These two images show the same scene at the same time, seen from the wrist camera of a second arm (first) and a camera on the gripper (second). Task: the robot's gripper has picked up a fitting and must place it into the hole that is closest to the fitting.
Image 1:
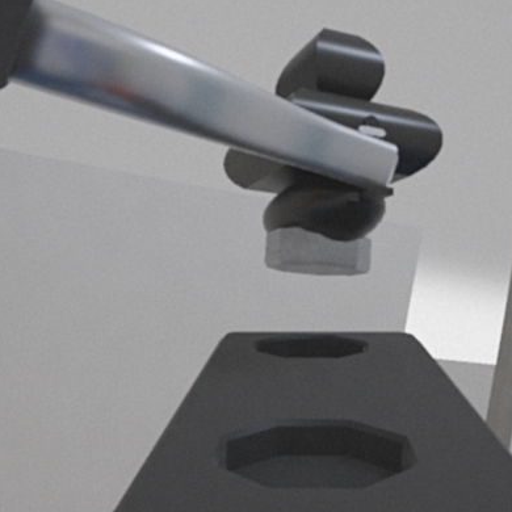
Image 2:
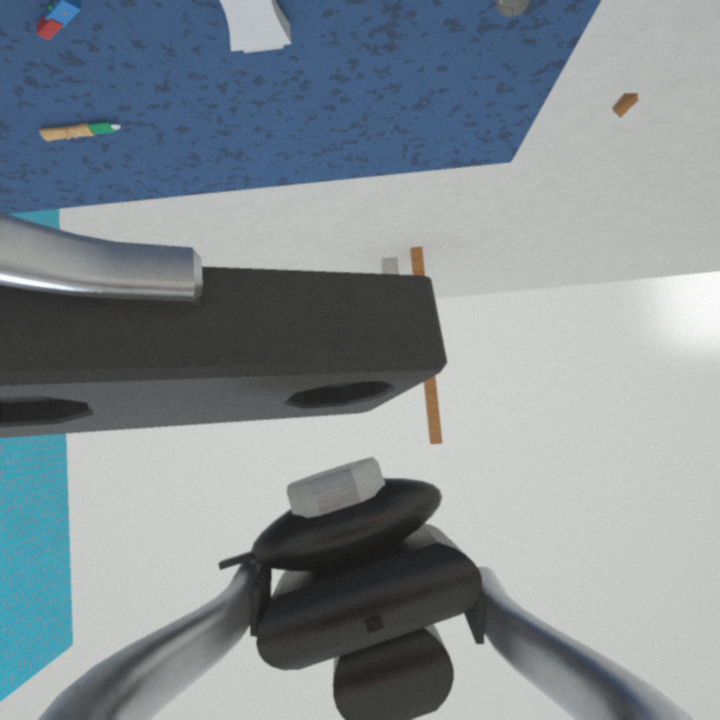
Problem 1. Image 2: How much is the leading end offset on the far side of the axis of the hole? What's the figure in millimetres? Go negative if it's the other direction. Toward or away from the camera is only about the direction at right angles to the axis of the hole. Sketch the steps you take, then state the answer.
Image 2: leading end at (331, 470), hole at (340, 395)
Image 1: leading end at (317, 270), hole at (311, 345)
Let g be the gap along the axis, d the offset away from image 2's camera, and s the offset to the right in image 2
s ≈ -5.5 mm
In image 2 it looks 21.4 mm out along the axis: 0.98 g + 0.2 d = 21.4
In image 1 it looks 1.7 mm across the axis (right is positive): 0.93 d - 0.37 s = 1.7
Solving: g = 21.9 mm, d = -0.4 mm
Final answer: -0.4

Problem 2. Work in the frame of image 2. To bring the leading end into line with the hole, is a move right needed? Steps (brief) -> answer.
Leading end at (331, 470), hole at (340, 395)
Gap along the axis ≈ 22.0 mm
Pushed straight in, it lands at (322, 397)
Its miss has a component of 18.1 px left
Scale that way ≈ 3.27 px/mm
Offset = 18.1 / 3.27 = 5.5 mm
Final answer: yes

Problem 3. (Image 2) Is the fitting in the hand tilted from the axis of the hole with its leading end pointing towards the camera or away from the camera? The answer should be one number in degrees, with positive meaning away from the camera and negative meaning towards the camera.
-7
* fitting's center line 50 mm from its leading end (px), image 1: (326, 100)
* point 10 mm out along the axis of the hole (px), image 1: (311, 310)
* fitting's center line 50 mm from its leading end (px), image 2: (383, 643)
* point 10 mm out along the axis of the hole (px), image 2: (344, 428)
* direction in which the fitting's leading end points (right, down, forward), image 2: [-0.30, -0.94, 0.14]
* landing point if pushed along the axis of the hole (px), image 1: (317, 349)

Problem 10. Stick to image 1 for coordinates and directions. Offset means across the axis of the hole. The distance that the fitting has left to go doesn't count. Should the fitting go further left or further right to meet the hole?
left

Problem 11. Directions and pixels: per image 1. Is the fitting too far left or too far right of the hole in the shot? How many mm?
Right, 1.7 mm
